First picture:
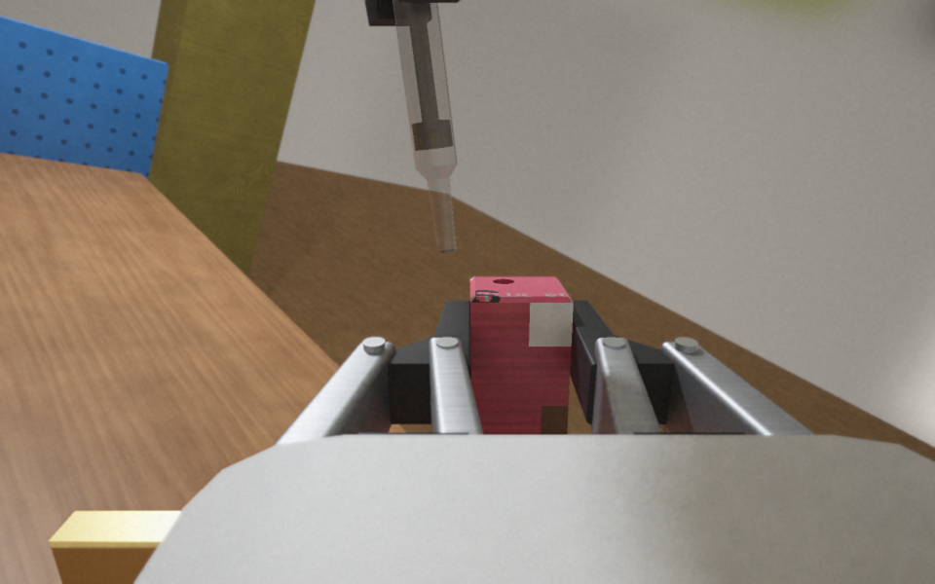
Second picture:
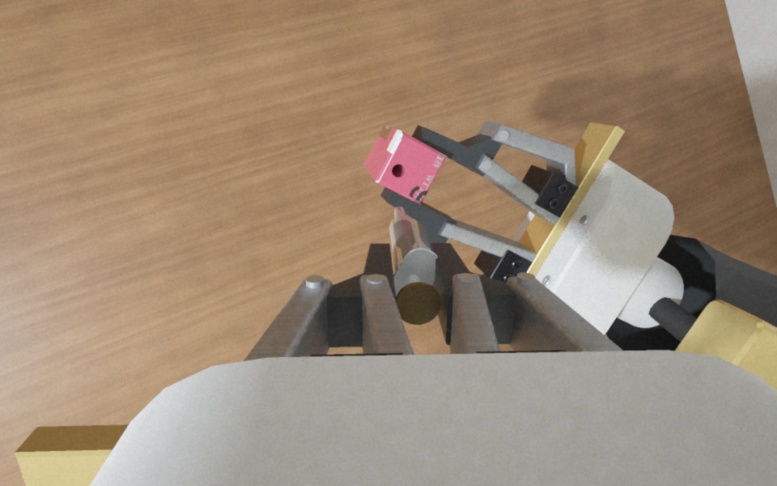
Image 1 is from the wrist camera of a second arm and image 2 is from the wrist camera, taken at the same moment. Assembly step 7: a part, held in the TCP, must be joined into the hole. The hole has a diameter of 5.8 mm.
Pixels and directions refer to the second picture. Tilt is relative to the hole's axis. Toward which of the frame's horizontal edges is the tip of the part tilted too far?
Toward the top edge
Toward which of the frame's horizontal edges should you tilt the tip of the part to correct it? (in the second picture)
Toward the bottom edge
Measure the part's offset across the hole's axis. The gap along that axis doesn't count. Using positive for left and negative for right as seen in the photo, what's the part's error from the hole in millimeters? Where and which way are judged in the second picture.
+1 mm
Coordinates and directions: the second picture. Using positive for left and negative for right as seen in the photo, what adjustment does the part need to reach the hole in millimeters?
-1 mm
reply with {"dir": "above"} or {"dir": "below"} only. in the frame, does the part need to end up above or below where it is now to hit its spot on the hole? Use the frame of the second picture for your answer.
{"dir": "above"}
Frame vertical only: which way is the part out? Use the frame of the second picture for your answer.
Toward the bottom
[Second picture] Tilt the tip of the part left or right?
Left
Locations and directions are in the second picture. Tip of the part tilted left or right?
Right
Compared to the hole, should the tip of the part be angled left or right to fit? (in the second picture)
Left.
